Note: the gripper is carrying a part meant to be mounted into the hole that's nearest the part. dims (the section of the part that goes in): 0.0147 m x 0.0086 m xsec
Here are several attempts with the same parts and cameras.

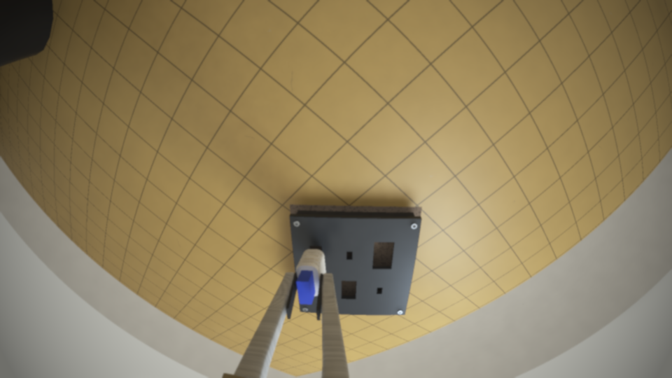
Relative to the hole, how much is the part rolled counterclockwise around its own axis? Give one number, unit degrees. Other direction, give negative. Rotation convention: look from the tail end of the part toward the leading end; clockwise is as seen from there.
+3.8
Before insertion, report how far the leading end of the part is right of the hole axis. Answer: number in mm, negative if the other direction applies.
+2.0
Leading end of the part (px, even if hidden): (318, 256)
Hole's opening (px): (315, 254)
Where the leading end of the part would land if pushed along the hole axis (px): (318, 254)
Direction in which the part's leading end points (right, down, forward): [0.12, -0.24, 0.96]

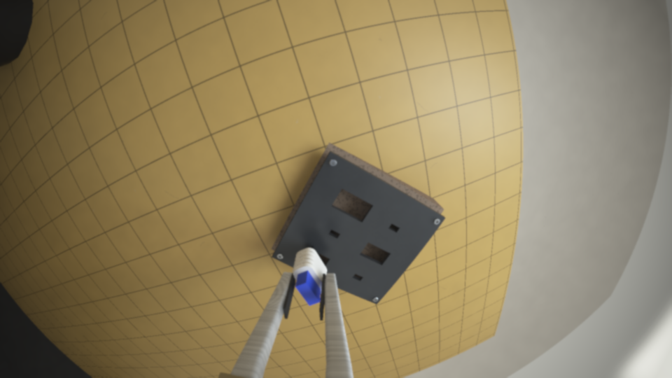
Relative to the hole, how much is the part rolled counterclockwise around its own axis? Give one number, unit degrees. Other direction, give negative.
-34.1
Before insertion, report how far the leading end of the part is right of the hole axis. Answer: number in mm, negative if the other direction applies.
-4.8
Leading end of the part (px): (312, 253)
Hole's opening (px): (318, 259)
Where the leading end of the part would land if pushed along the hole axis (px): (312, 252)
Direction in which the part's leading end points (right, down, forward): [-0.01, -0.30, 0.95]

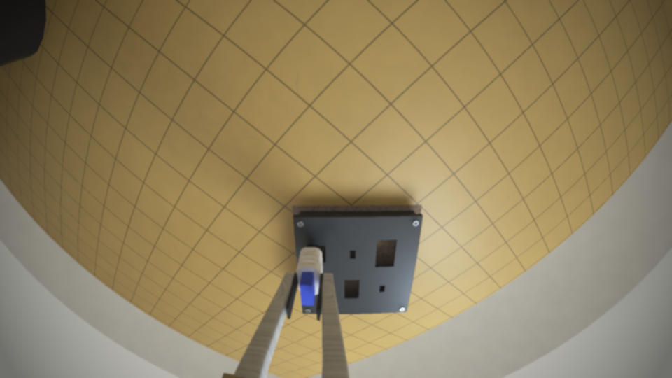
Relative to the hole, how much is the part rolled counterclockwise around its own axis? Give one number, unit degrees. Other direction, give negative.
0.0
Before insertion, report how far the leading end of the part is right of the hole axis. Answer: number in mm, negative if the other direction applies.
-5.0
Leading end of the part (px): (313, 251)
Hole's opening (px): (319, 254)
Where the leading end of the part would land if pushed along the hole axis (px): (313, 249)
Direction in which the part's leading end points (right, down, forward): [0.01, -0.36, 0.93]

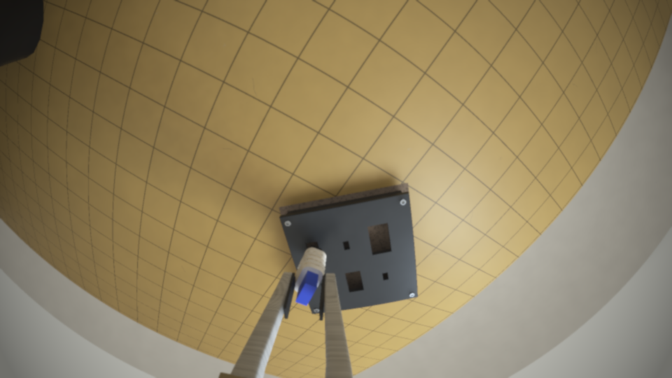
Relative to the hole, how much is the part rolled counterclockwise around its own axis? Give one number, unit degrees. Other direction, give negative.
-36.4
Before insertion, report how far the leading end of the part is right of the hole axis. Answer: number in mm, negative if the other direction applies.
+0.1
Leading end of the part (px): (313, 252)
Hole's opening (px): (313, 251)
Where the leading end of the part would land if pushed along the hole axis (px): (313, 251)
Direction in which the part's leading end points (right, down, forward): [0.02, -0.32, 0.95]

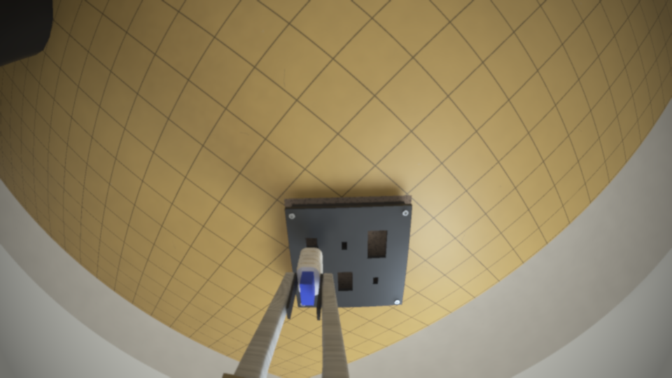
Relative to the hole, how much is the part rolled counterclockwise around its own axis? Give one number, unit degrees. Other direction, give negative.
-1.6
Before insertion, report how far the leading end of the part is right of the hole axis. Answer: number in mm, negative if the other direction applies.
+2.4
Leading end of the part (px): (313, 252)
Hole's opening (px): (311, 246)
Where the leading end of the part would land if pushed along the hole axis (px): (314, 247)
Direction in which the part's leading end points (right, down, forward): [0.01, -0.32, 0.95]

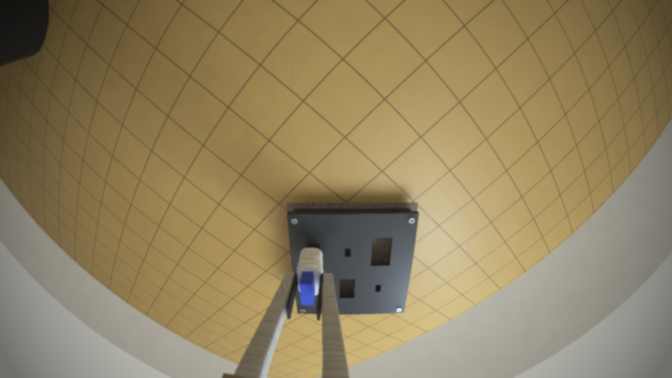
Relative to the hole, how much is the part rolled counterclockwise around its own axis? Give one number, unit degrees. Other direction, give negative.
0.0
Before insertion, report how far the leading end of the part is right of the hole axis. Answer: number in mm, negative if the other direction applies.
0.0
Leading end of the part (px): (313, 252)
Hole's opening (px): (313, 252)
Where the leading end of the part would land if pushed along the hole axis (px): (313, 252)
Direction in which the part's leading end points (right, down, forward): [0.02, -0.32, 0.95]

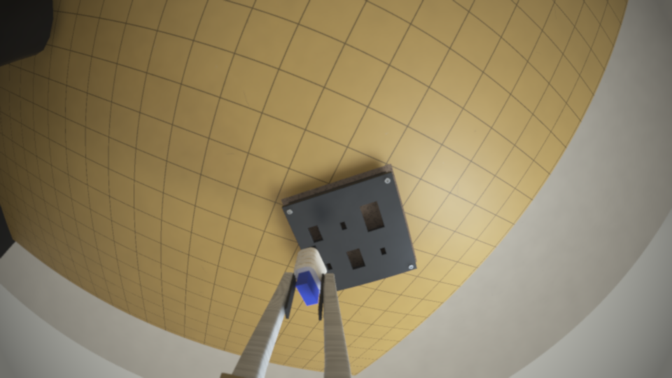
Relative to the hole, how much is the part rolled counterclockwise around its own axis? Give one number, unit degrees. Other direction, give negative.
+0.7
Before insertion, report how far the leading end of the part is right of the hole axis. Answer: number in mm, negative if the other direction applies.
+1.9
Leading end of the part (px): (314, 252)
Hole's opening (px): (315, 234)
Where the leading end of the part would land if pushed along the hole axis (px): (317, 233)
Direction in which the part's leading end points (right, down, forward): [0.02, -0.32, 0.95]

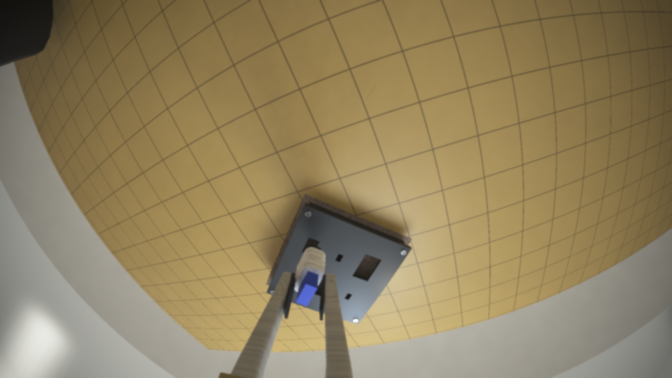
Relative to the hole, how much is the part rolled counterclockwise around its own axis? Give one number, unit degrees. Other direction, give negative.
-0.4
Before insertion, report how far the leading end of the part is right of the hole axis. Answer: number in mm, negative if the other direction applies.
+2.0
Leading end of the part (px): (312, 251)
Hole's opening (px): (310, 246)
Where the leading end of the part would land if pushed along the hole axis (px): (313, 242)
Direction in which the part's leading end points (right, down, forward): [0.00, -0.34, 0.94]
